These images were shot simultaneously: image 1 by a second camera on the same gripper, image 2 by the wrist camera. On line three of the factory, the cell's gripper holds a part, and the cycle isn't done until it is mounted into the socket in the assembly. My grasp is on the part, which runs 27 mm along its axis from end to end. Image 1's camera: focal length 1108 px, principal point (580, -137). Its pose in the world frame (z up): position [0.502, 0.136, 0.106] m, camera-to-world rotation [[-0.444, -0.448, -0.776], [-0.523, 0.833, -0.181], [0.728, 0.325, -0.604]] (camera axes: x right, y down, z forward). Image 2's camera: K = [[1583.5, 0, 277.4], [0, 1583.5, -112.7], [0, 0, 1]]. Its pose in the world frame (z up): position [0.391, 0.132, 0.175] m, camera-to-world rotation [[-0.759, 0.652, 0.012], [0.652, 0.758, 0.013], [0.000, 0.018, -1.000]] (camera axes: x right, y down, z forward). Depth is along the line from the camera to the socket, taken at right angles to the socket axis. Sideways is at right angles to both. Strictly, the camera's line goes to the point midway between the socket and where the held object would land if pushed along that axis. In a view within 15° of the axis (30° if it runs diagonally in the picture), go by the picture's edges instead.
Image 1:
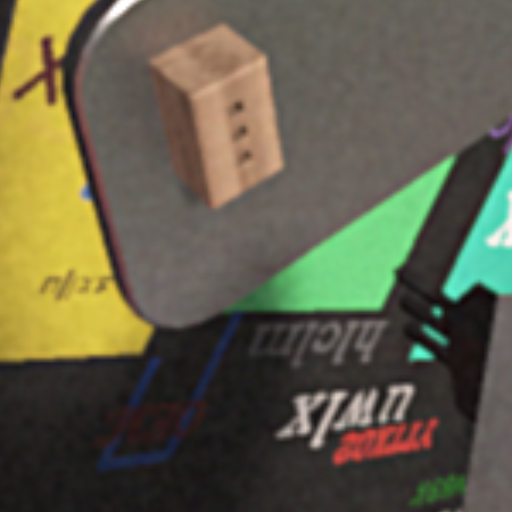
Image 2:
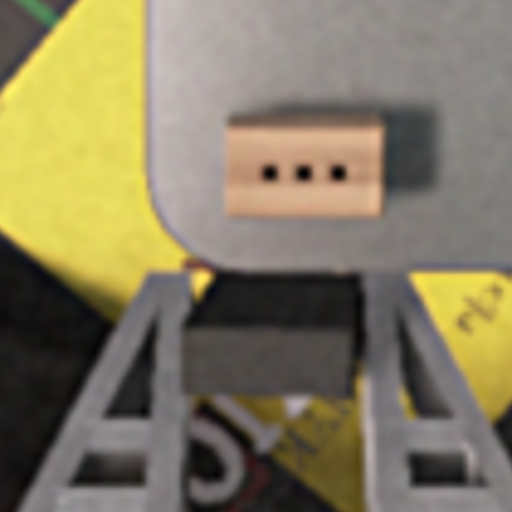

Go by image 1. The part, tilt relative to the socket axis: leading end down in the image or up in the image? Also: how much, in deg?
5° down

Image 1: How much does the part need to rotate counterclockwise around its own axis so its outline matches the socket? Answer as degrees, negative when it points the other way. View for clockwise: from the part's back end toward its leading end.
0

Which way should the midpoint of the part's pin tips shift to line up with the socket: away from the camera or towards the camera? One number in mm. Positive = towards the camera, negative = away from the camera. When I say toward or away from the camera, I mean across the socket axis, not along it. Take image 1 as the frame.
-2

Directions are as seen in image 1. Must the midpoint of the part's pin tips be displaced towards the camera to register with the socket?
no

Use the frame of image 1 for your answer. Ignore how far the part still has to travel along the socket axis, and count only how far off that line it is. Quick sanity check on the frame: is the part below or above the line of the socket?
Below

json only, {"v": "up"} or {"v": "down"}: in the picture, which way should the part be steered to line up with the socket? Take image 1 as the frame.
{"v": "up"}
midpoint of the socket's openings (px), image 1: (240, 135)
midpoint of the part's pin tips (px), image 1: (403, 299)
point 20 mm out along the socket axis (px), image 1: (349, 229)
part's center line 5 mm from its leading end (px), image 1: (440, 326)
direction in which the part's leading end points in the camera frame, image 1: [-0.76, -0.23, 0.61]
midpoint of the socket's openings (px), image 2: (305, 173)
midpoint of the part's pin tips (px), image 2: (296, 277)
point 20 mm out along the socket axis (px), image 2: (309, 217)
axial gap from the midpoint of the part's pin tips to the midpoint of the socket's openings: 32 mm
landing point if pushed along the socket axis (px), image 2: (293, 195)
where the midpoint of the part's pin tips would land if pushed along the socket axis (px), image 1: (220, 137)

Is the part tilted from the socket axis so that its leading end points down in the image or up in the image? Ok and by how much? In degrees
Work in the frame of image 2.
3° down

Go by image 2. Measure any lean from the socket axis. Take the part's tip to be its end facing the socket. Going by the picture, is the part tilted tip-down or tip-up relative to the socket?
tip-down
